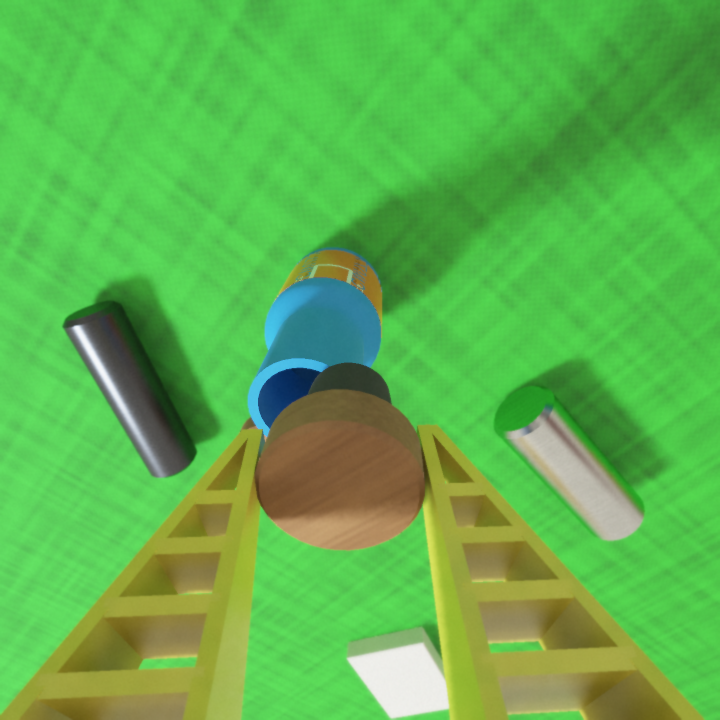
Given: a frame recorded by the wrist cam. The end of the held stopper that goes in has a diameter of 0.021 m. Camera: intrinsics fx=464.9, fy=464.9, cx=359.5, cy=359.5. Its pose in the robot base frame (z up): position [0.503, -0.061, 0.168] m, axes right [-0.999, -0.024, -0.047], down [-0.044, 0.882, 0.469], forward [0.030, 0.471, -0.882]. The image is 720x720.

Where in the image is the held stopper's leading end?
(350, 397)

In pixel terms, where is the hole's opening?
(303, 407)

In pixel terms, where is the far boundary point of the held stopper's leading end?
(342, 429)

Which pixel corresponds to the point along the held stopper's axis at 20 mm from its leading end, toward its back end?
(343, 454)

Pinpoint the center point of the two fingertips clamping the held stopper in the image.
(340, 435)

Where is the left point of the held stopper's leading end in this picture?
(310, 390)

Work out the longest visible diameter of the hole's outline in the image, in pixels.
92

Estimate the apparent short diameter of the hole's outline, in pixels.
75

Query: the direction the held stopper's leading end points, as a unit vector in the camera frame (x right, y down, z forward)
[0.04, -0.47, 0.88]

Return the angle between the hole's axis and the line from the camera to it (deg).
35.1

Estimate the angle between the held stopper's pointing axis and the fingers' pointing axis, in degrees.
15.0

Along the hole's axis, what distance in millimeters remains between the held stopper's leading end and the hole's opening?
1 mm

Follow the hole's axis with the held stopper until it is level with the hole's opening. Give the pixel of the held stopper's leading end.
(350, 394)

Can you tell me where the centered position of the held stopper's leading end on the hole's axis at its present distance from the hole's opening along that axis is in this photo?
(302, 411)

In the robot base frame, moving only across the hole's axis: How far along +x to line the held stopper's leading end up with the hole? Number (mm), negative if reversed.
11

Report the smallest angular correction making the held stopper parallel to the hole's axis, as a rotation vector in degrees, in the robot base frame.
[0, 0, 0]

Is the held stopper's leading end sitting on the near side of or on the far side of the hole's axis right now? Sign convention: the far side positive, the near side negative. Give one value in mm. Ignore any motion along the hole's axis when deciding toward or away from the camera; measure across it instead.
-6

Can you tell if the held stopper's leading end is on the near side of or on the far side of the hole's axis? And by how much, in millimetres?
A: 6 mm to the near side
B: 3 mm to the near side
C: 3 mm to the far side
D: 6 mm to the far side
A

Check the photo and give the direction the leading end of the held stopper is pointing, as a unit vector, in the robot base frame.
[0.00, 0.00, -1.00]

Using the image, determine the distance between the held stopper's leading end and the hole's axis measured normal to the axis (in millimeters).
12
